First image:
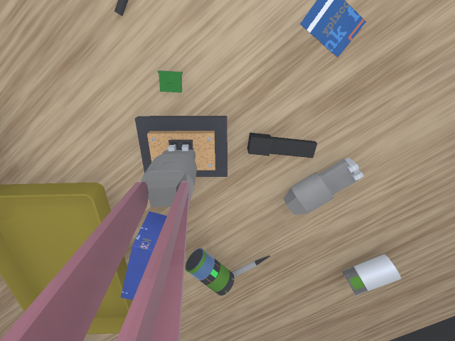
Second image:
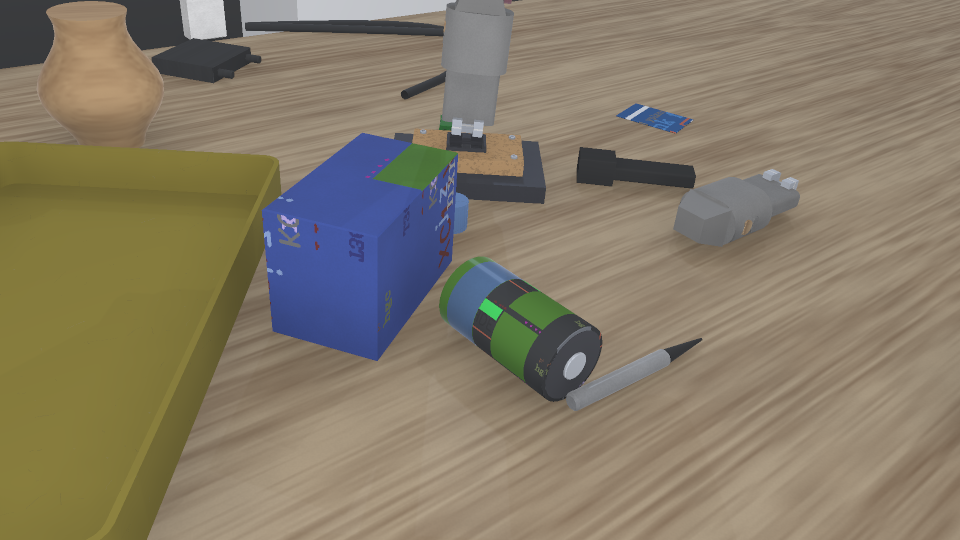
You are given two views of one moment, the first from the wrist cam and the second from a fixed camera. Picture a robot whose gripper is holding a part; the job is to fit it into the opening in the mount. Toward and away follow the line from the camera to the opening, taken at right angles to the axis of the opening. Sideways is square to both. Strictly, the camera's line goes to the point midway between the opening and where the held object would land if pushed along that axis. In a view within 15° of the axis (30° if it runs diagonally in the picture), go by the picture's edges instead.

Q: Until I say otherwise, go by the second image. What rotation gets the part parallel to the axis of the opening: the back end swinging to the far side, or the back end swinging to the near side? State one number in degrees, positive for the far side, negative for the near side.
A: -2.4
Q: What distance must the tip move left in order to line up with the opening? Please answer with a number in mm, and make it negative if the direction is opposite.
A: -0.3
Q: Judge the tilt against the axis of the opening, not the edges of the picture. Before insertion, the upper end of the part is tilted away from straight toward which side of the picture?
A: Right
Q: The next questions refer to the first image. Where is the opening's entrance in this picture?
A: (181, 151)
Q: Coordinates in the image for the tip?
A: (180, 153)
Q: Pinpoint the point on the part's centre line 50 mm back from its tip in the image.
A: (171, 175)
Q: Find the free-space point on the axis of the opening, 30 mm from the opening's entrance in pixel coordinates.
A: (175, 164)
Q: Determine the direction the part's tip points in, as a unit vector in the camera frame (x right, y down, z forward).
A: [-0.06, -0.40, 0.91]
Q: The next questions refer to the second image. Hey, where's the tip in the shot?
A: (466, 130)
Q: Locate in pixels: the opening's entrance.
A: (466, 140)
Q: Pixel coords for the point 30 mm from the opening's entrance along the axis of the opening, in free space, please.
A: (469, 91)
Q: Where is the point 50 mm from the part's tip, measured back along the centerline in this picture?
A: (476, 44)
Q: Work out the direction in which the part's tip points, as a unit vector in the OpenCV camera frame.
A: [-0.12, 0.86, 0.50]
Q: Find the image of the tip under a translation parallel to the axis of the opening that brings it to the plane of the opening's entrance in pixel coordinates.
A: (466, 140)
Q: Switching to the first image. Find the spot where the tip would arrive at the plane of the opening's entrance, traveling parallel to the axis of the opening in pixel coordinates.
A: (181, 150)
